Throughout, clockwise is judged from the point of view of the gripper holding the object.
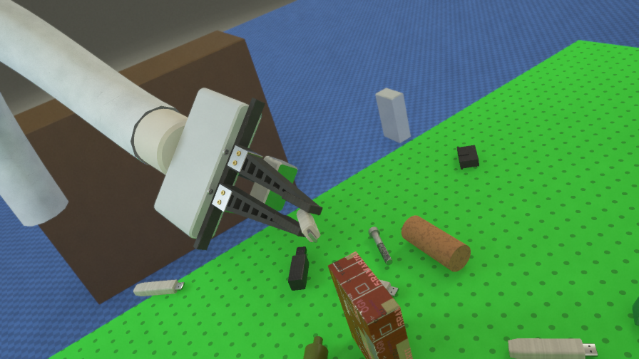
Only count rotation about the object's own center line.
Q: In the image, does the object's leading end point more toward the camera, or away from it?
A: Toward
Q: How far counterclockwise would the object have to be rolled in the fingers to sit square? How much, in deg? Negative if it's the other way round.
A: -29
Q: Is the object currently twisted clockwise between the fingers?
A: No
